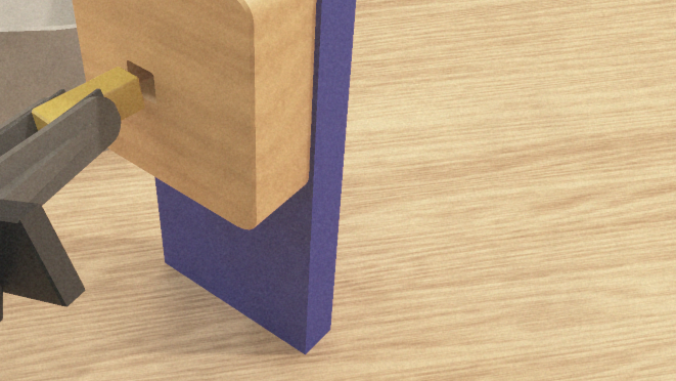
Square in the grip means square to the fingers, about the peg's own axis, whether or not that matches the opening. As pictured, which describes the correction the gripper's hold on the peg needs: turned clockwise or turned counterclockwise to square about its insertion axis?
It needs to be turned counterclockwise.
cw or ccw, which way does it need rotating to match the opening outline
cw
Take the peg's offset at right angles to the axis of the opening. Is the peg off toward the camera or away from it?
away
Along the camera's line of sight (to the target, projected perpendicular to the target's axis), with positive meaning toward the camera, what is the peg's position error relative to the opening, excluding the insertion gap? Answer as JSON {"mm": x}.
{"mm": -1.5}
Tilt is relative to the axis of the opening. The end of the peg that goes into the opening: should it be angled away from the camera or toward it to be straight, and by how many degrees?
Away from the camera, 8°
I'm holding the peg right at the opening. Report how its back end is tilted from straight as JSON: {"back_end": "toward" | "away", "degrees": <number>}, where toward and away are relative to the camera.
{"back_end": "away", "degrees": 8}
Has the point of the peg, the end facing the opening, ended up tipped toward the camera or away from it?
Toward the camera
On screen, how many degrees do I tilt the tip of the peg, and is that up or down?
5°, up
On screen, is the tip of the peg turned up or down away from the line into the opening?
down
